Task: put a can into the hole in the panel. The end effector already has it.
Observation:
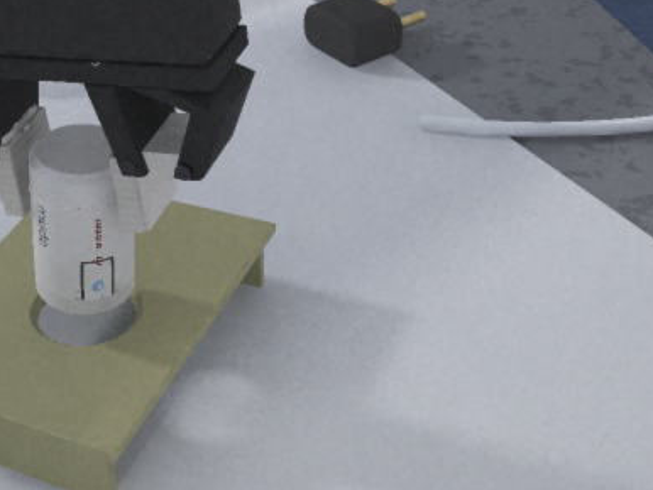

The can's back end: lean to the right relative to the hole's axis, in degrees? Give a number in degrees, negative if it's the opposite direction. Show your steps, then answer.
Leading end at (85, 286)
30 mm back along its center line: (82, 204)
If it were straight, that would be at (74, 203)
The difference has a component of 8.1 px to the right
At about 3.58 px/mm, that's 8.1 / 3.58 = 2.3 mm
Its back end leans asin(2.3 / 30) = 4° that way, so its leading end points to the left
Answer: 4
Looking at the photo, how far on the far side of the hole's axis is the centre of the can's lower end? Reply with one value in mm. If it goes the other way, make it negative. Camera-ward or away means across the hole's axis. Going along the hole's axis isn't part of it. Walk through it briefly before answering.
Leading end at (85, 286), hole at (86, 308)
Gap along the axis ≈ 7.2 mm
Pushed straight in, it lands at (87, 305)
Its miss has a component of 2.5 px further from the camera
Scale that way ≈ 2.14 px/mm
Offset = 2.5 / 2.14 = 1.2 mm
Answer: 1.2
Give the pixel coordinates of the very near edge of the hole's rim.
(90, 341)
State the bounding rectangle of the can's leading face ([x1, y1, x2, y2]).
[43, 260, 127, 314]
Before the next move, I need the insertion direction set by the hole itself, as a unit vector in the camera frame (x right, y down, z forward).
[0.13, 0.82, 0.56]
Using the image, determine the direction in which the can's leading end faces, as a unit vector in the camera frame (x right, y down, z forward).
[0.05, 0.81, 0.59]
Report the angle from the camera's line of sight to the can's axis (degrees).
50°
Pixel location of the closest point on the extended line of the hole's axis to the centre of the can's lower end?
(83, 289)
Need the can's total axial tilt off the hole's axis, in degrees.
5°
